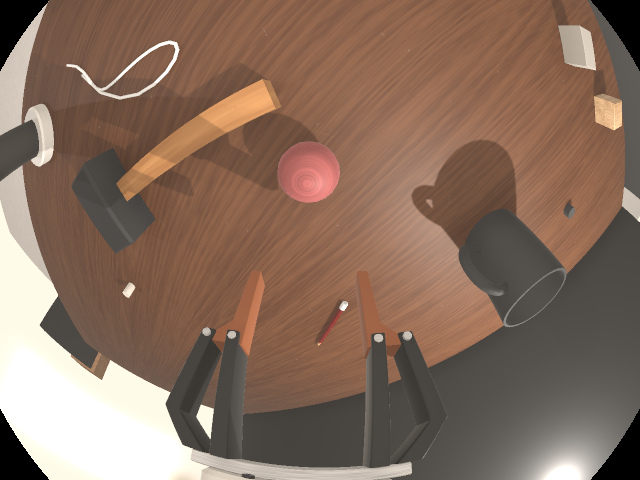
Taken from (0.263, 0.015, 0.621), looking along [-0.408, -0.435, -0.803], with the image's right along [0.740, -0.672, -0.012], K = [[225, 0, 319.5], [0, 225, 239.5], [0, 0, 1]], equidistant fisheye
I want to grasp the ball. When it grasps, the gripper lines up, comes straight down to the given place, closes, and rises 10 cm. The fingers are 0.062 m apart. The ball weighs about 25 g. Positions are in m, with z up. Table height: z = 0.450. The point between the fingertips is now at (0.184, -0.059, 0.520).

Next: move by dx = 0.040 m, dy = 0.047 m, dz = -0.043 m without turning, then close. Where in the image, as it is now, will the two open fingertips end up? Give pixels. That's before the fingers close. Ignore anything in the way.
(261, 167) and (354, 165)

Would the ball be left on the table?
No.

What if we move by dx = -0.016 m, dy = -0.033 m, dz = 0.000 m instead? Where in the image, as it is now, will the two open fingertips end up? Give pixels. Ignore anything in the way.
(284, 310) and (364, 310)

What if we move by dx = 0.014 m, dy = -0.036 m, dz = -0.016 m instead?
(315, 280) and (395, 278)

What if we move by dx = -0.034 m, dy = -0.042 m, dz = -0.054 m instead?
(285, 276) and (347, 276)

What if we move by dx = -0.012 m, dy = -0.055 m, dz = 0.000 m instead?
(307, 320) and (382, 318)
